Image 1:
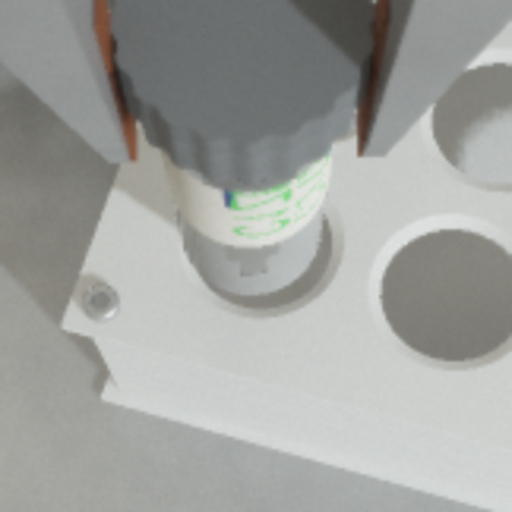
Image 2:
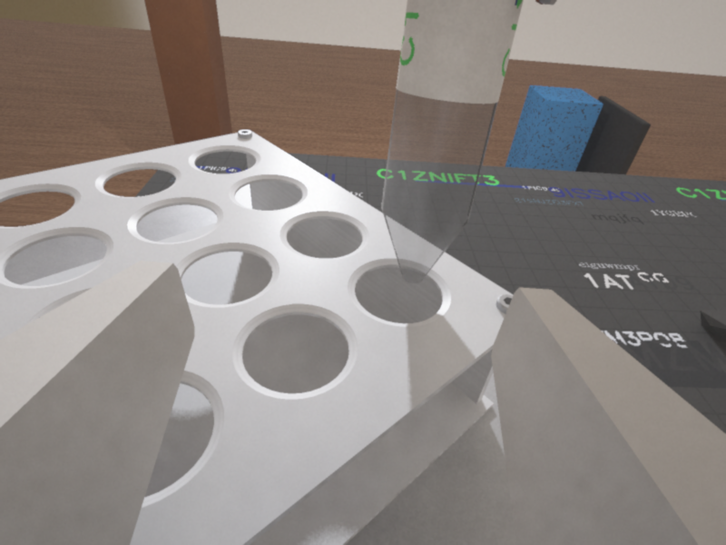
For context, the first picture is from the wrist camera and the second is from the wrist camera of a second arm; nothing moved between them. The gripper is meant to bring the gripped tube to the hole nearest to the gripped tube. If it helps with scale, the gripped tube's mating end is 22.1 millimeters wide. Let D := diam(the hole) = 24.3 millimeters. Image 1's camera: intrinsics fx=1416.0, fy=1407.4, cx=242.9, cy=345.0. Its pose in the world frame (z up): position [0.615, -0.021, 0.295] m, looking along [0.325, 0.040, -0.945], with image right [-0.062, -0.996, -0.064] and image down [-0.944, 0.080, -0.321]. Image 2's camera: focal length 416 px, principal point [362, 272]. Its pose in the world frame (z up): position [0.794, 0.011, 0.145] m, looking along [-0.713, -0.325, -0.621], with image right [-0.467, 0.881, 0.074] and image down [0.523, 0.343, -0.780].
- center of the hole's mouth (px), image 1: [261, 241]
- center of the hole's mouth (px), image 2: [399, 289]
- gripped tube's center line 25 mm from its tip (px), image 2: [428, 191]

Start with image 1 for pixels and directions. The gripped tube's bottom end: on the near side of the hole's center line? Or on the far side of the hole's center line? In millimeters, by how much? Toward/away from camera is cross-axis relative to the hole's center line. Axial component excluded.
near side, 4 mm
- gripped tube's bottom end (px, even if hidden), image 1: [251, 259]
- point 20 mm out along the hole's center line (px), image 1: [255, 191]

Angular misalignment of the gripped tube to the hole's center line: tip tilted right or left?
left

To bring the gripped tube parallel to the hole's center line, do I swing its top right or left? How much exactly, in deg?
left, 2 degrees
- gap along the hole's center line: 2 mm
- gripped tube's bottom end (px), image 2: [412, 278]

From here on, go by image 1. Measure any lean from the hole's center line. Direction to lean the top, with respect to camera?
Away from the camera.

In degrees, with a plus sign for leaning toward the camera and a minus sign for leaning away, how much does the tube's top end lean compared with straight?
+7°
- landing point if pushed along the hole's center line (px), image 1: [252, 264]
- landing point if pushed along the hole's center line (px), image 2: [411, 283]

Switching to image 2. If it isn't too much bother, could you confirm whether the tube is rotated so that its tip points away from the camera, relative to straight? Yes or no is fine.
No
